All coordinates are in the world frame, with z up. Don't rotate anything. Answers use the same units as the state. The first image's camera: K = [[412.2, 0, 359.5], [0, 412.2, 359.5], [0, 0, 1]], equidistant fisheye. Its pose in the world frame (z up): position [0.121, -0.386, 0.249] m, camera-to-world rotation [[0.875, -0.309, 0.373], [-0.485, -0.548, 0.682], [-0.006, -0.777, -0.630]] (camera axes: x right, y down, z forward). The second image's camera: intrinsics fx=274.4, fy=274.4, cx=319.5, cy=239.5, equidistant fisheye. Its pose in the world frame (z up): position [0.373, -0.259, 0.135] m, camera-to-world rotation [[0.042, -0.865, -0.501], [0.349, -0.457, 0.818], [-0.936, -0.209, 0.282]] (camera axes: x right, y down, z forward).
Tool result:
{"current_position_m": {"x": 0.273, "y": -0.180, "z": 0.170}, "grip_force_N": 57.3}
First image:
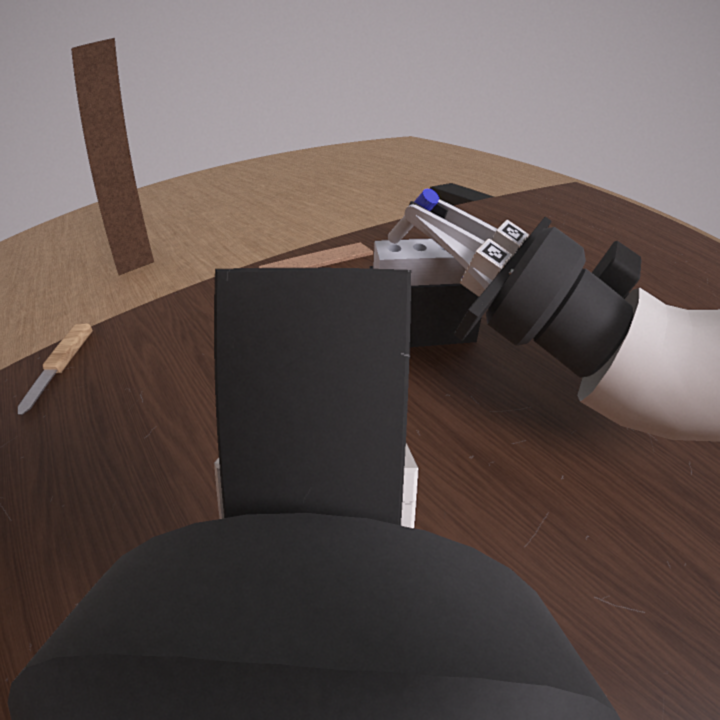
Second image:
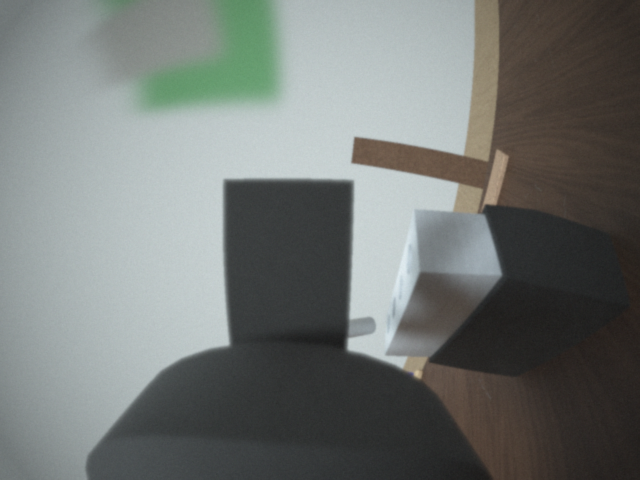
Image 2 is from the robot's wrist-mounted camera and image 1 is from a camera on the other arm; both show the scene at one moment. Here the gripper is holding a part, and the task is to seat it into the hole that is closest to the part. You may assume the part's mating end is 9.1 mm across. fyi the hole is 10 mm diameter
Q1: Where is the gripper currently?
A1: {"x": 0.273, "y": -0.180, "z": 0.170}
